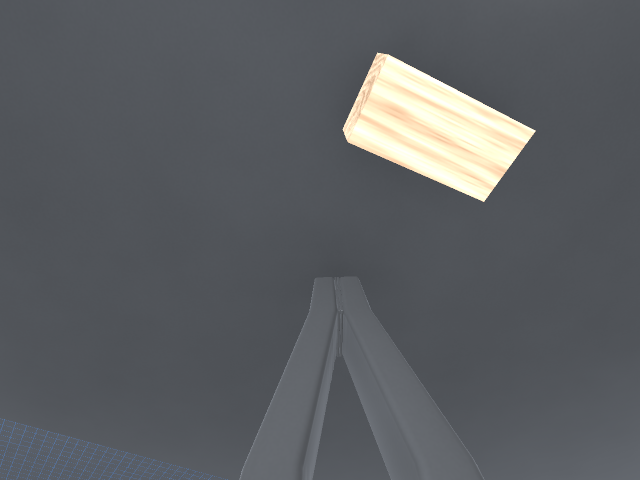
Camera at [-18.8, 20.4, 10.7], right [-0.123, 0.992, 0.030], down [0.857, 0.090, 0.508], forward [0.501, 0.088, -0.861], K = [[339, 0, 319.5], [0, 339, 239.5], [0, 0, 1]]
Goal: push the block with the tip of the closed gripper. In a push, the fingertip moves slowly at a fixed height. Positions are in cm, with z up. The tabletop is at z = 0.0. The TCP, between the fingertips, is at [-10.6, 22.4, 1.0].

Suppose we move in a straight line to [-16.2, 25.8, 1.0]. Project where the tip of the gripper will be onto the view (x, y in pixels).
[476, 167]

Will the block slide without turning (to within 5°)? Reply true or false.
false

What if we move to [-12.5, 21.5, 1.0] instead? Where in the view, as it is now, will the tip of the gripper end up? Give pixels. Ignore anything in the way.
[319, 255]

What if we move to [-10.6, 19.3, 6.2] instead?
[222, 440]
